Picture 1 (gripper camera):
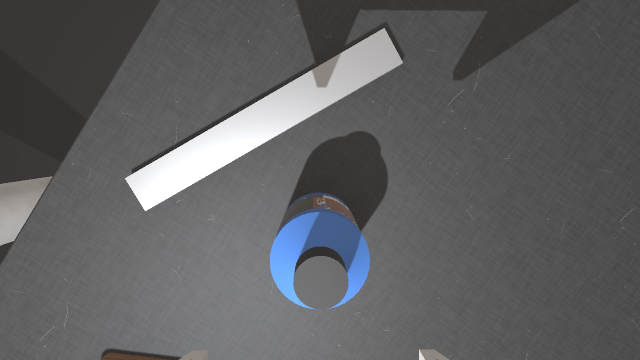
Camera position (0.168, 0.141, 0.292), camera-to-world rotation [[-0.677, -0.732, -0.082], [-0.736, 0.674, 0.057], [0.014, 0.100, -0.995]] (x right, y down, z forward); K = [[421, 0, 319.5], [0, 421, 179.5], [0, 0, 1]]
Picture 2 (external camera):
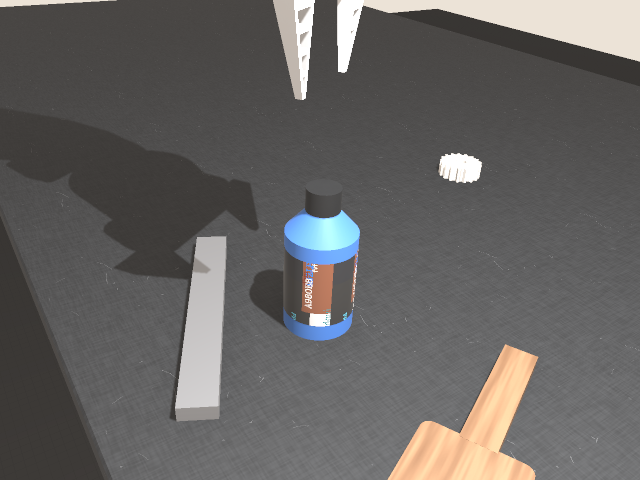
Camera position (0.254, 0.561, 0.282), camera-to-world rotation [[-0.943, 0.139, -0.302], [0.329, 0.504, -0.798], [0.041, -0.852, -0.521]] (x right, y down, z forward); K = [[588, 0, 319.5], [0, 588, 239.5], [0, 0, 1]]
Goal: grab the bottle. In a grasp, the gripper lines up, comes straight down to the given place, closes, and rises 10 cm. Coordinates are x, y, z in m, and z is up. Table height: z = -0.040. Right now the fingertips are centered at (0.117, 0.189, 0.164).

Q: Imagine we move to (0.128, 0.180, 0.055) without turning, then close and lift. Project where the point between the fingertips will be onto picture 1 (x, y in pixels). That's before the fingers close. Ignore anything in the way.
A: (312, 235)

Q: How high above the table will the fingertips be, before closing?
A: 0.095 m

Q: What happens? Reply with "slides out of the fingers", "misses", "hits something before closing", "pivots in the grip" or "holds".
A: slides out of the fingers

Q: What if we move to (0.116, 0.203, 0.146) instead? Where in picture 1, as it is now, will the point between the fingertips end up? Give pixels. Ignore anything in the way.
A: (288, 359)
